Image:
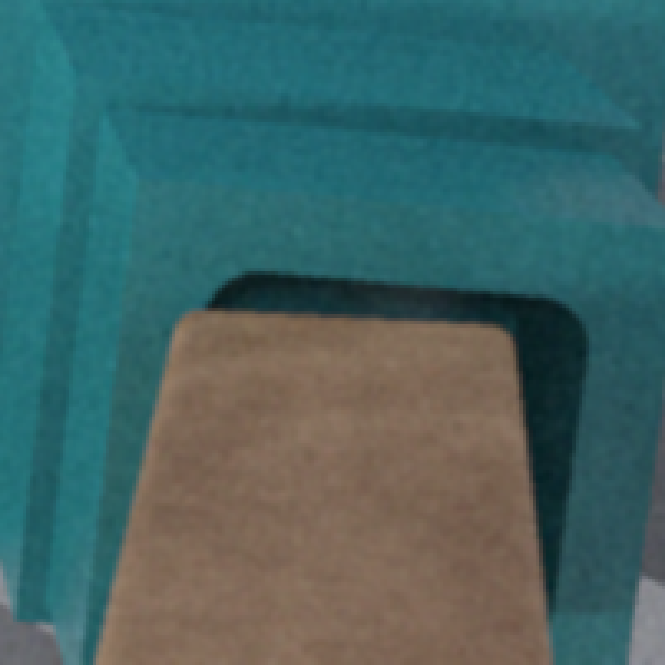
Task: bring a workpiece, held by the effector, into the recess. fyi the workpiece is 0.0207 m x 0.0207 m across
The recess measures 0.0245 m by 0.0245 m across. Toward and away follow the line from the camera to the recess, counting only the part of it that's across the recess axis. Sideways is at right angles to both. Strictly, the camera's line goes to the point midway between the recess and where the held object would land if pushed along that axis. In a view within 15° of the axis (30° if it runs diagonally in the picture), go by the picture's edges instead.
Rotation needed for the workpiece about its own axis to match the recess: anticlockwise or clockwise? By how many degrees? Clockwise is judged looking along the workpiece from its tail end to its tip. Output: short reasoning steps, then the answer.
Across its tip, its midline runs from (188, 466) to (497, 485)
Matched to the recess, that would run from (189, 451) to (496, 501)
So it's rolled about 6° anticlockwise
Answer: Clockwise, 6°

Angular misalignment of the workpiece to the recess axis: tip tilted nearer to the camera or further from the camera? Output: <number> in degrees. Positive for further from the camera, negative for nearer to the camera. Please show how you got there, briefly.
Tip at (341, 476)
20 mm back along its center line: (335, 593)
If it were straight, that would be at (412, 607)
The difference has a component of 45.4 px nearer to the camera
At about 16.93 px/mm, that's 45.4 / 16.93 = 2.7 mm
Its tail end leans asin(2.7 / 20) = 8° that way, so its tip points further from the camera
Answer: 8

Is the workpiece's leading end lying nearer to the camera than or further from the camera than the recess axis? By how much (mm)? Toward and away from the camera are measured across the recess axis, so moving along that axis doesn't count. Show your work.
Tip at (341, 476), recess at (379, 470)
Gap along the axis ≈ 2.5 mm
Pushed straight in, it lands at (333, 461)
Its miss has a component of 29.2 px nearer to the camera
Scale that way ≈ 15.15 px/mm
Offset = 29.2 / 15.15 = 1.9 mm
Answer: Nearer, 1.9 mm

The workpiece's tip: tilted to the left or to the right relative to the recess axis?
Right
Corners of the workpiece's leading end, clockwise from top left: (189, 319), (499, 335), (495, 634), (187, 612)
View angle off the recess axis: 24°
